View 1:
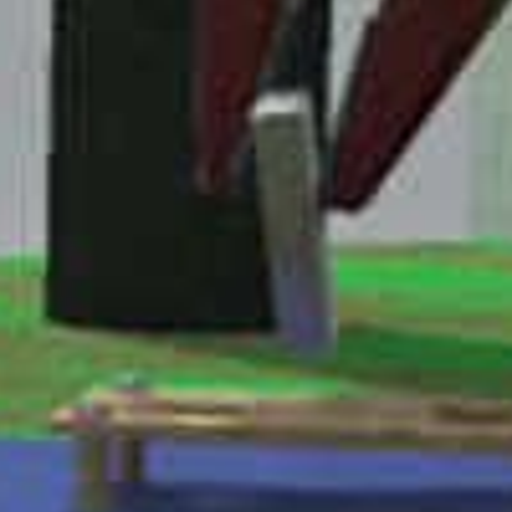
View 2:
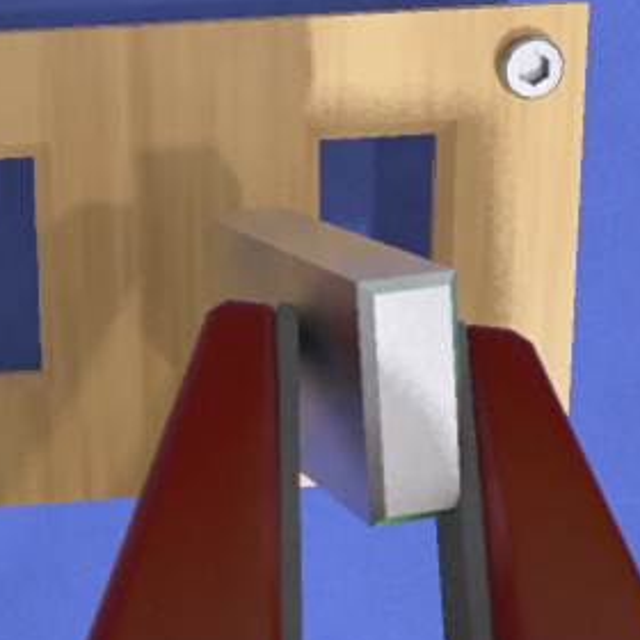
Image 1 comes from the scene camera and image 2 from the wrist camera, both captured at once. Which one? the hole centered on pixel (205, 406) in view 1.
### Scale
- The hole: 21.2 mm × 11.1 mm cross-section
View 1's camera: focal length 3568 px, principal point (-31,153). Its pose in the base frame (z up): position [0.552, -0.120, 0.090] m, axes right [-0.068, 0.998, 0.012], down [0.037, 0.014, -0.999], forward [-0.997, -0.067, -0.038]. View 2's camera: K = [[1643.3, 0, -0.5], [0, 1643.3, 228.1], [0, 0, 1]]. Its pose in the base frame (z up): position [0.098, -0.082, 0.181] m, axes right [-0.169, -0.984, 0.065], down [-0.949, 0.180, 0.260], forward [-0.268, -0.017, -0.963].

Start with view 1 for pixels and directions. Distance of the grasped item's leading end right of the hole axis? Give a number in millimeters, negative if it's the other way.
15

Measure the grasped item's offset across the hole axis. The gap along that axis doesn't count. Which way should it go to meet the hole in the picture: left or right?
Left

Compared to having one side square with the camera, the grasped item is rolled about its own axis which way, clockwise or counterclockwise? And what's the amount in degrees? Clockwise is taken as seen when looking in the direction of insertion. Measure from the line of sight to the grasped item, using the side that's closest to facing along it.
Clockwise, 5°

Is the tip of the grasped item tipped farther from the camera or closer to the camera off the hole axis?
Farther

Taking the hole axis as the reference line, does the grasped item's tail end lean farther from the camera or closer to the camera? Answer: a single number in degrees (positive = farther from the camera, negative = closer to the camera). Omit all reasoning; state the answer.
-6

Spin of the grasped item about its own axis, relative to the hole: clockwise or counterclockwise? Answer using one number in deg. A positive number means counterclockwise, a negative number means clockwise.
2

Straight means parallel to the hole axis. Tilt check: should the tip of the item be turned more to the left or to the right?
left

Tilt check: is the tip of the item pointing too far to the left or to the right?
right

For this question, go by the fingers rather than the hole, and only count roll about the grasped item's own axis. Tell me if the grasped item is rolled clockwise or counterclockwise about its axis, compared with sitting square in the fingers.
Counterclockwise
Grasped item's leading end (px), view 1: (311,346)
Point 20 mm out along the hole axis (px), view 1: (207,265)
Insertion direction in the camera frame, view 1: [-0.01, 1.00, 0.04]
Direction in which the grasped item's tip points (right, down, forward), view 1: [0.14, 0.98, 0.12]
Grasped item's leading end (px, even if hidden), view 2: (243,304)
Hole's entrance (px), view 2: (379,249)
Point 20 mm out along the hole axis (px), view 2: (449,315)
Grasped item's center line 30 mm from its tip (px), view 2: (384,383)
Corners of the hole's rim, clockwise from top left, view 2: (322,142), (441,135), (435,352), (320,359)
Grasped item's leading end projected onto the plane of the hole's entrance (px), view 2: (224,276)
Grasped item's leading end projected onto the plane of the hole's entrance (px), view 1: (310,408)
